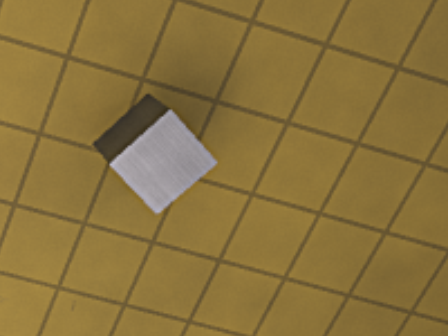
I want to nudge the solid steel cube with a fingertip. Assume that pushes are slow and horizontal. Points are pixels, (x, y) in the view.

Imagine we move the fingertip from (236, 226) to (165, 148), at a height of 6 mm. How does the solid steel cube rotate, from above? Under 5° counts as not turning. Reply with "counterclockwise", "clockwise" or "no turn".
counterclockwise
